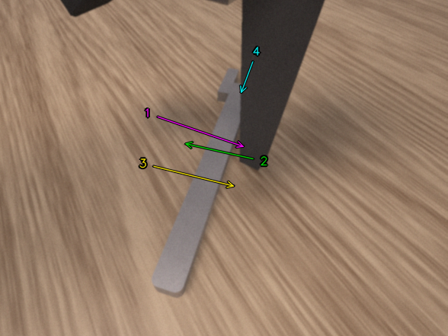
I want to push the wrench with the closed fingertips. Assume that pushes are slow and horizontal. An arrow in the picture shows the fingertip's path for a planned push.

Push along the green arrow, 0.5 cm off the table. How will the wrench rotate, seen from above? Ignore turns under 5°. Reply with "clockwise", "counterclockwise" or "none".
clockwise
